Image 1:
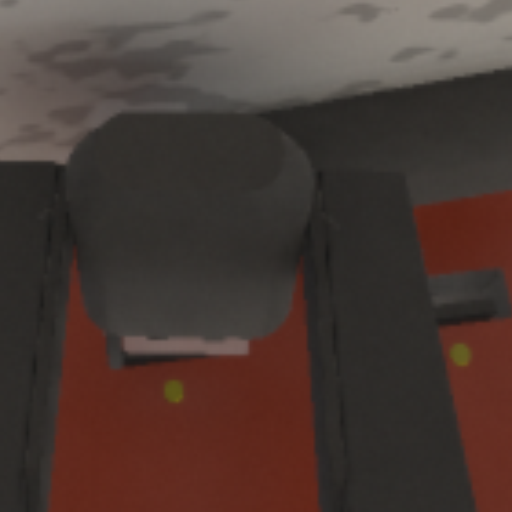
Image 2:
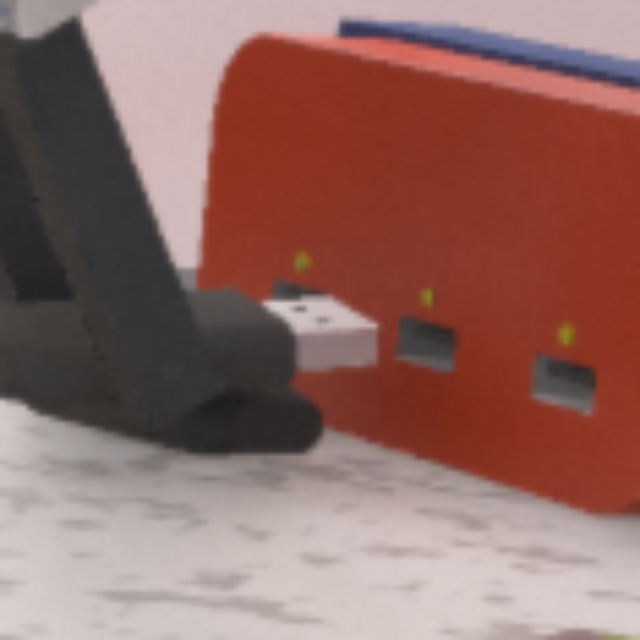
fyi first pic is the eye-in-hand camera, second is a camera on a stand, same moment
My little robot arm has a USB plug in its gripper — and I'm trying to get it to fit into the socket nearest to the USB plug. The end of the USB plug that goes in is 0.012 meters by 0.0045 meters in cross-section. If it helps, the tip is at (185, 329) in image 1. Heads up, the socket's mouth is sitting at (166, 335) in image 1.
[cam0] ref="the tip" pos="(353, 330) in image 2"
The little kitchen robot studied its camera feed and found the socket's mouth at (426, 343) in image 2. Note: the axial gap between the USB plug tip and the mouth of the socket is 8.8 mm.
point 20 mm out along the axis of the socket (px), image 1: (166, 298)
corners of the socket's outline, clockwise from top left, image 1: (103, 317), (224, 302), (231, 354), (108, 369)
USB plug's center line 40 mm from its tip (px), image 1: (188, 185)
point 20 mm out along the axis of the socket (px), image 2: (274, 339)
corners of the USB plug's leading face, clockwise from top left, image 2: (329, 296), (381, 326), (377, 364), (326, 334)
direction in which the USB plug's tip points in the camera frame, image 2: [0.87, -0.06, 0.48]
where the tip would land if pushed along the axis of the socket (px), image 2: (419, 332)
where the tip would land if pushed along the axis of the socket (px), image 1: (184, 344)

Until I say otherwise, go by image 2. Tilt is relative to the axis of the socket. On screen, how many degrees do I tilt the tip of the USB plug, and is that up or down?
5°, down

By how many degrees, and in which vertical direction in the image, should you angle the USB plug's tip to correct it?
5° down

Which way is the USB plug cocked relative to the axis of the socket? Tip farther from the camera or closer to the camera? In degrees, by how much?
closer, 1 degree

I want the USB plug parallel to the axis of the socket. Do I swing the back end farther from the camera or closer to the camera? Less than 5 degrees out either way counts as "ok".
ok

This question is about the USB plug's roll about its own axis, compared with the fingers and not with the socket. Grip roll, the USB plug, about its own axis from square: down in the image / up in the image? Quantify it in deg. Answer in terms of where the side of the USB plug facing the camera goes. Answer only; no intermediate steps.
up, 1 degree

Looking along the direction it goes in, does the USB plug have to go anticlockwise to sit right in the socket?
Yes

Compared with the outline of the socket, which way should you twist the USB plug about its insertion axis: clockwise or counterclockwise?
Twist it counterclockwise.

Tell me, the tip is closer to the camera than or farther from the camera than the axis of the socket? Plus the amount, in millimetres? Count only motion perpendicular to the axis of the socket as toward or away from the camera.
farther, 2 mm

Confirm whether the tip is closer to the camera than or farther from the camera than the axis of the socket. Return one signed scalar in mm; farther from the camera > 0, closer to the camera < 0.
2

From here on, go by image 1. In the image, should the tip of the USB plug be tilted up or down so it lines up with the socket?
up

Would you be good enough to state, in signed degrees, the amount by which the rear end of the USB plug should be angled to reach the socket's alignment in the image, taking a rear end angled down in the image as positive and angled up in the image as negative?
+6°

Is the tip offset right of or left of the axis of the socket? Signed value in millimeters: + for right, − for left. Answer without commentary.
2

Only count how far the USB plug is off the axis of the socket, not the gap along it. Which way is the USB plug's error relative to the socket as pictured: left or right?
Right
